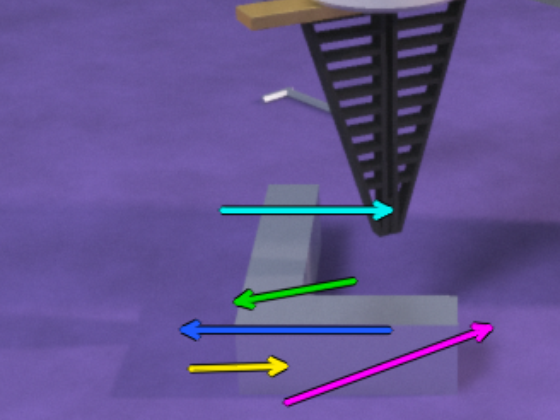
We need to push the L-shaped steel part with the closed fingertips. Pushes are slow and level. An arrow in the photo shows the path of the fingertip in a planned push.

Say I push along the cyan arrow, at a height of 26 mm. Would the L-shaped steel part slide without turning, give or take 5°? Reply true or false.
false
